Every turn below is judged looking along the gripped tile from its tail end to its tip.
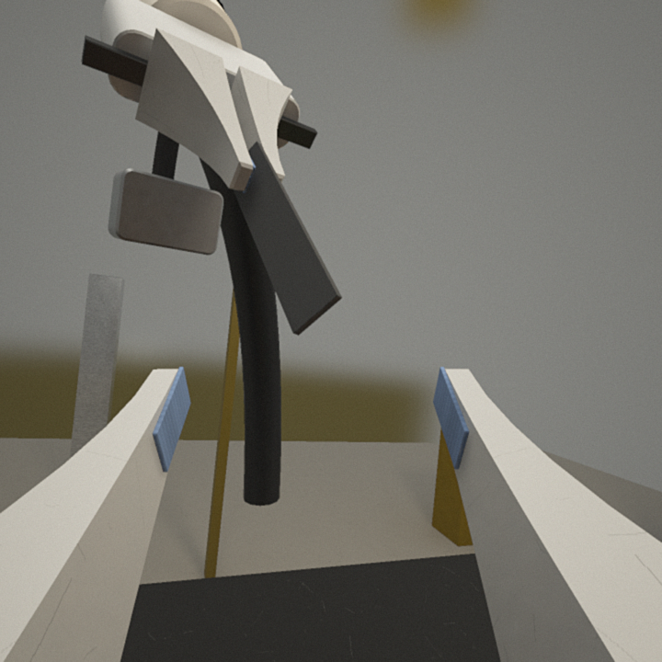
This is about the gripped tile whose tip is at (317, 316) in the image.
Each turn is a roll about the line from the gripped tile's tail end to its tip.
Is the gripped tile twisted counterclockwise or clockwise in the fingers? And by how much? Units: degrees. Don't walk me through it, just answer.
counterclockwise, 19.6°

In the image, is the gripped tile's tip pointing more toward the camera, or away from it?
toward

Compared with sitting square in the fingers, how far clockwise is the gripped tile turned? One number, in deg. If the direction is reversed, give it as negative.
-19.6
